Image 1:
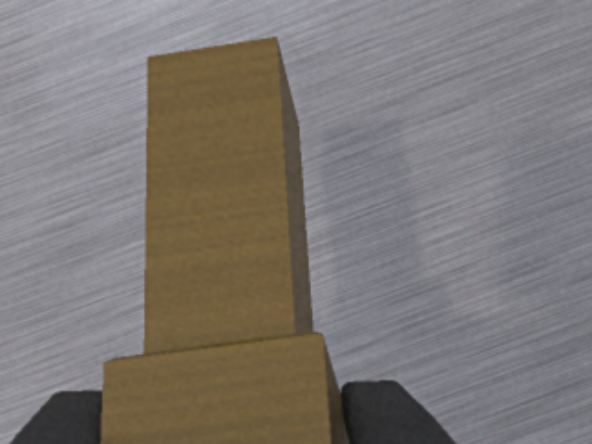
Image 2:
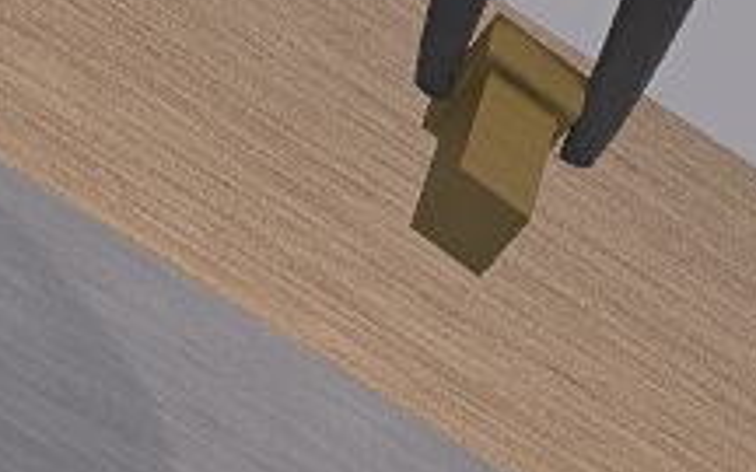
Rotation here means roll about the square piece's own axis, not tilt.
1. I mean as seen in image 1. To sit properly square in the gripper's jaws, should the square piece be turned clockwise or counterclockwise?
clockwise

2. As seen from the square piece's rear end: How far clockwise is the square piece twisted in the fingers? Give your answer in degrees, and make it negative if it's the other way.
-12

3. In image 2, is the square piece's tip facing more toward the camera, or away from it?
toward

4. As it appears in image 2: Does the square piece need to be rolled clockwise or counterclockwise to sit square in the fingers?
counterclockwise
